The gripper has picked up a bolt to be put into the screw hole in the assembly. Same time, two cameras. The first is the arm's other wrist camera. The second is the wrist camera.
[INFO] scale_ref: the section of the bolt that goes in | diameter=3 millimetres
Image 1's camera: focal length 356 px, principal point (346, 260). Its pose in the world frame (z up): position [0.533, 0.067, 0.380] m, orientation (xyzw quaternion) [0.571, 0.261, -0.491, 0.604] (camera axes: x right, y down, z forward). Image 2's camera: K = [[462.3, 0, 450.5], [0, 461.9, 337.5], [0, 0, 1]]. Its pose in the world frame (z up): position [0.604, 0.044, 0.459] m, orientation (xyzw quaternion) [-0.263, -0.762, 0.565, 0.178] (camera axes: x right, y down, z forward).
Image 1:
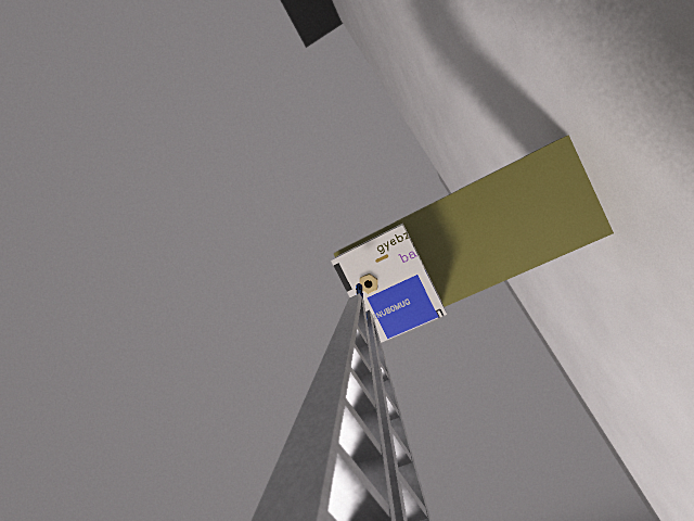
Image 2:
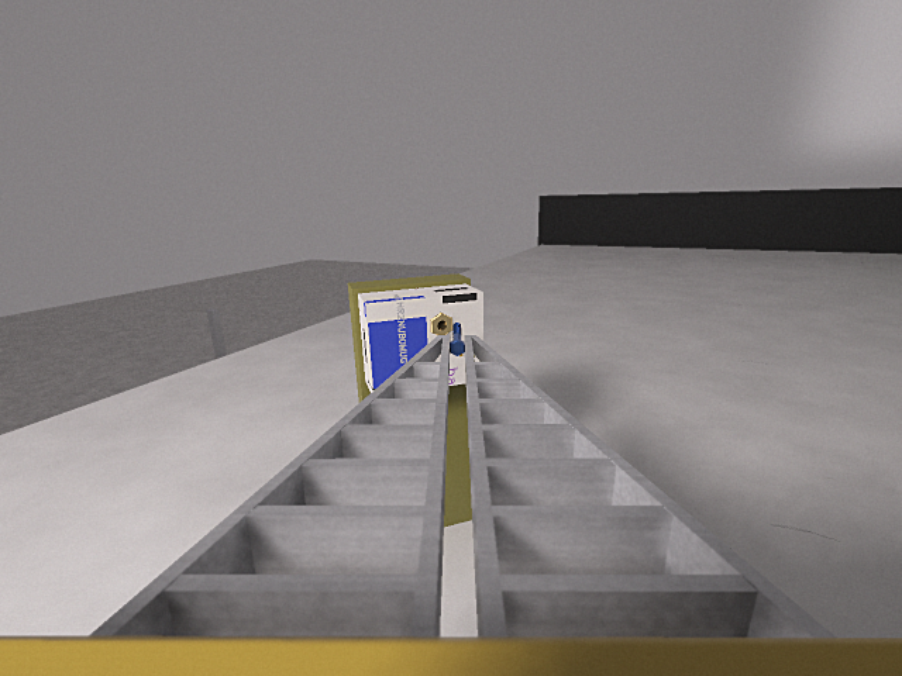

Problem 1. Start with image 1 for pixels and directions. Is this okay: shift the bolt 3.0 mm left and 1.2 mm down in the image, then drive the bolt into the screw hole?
No. That move goes the wrong way. Swing the bolt's back end 8.9° left and 17.2° up in the image, pivoting on its leading end. Move the bolt 3.0 mm right and 1.2 mm down in the image. Then slide it straight in.
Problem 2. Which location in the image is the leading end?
(359, 286)
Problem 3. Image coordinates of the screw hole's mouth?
(368, 284)
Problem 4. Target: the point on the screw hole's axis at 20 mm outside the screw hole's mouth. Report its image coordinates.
(363, 294)
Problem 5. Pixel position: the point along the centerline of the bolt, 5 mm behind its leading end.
(359, 292)
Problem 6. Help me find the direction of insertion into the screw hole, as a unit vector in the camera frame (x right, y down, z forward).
[0.16, -0.15, 0.98]
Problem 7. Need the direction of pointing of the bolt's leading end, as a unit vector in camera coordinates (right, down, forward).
[0.00, -0.44, 0.90]
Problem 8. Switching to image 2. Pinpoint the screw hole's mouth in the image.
(442, 325)
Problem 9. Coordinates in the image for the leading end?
(457, 326)
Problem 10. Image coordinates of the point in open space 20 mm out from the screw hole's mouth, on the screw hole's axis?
(459, 340)
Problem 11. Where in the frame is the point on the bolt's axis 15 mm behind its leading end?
(457, 338)
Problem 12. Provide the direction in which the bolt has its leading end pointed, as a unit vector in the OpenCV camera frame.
[0.01, -0.30, 0.95]
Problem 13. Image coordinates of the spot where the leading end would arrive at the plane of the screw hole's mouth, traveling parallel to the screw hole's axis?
(448, 319)
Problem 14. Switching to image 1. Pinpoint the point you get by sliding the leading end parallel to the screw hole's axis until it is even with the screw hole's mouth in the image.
(361, 281)
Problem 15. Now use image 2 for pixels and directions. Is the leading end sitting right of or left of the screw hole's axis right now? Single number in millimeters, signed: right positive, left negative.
+2.4
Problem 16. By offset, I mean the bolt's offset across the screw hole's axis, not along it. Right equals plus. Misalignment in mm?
2.4 mm
